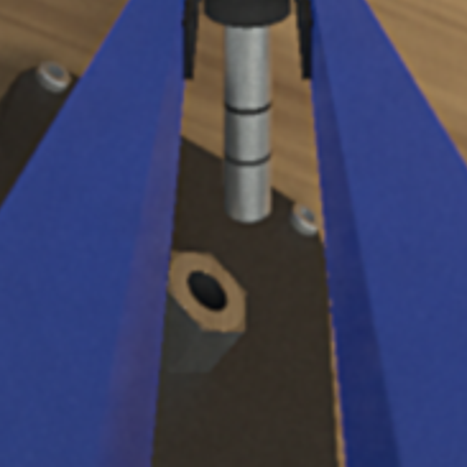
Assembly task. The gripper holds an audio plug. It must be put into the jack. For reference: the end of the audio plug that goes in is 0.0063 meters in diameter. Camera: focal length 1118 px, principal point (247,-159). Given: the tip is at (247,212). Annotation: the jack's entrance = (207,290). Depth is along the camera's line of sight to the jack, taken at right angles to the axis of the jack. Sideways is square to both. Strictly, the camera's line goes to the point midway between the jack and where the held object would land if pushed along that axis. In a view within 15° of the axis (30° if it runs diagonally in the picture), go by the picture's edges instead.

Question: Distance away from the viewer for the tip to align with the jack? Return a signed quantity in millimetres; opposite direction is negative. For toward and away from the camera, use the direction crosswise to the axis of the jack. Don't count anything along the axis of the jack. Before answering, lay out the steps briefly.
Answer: Tip at (247,212), jack at (207,290)
Gap along the axis ≈ 8.9 mm
Pushed straight in, it lands at (211,255)
Its miss has a component of 28.5 px away from the viewer
Scale that way ≈ 4.52 px/mm
Offset = 28.5 / 4.52 = 6.3 mm
So: -6.3

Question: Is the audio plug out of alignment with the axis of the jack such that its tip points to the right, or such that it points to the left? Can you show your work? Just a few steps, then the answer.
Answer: Tip at (247,212)
20 mm back along its center line: (247,79)
If it were straight, that would be at (333,109)
The difference has a component of 84.5 px to the left
At about 7.78 px/mm, that's 84.5 / 7.78 = 10.9 mm
Its rear end leans asin(10.9 / 20) = 33° that way, so its tip points to the right
So: Right

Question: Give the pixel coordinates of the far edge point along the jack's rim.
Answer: (216,279)

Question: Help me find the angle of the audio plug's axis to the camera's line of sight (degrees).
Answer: 56 degrees

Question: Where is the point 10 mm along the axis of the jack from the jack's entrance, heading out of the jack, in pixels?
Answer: (249,240)

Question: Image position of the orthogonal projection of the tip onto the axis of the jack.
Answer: (244,246)
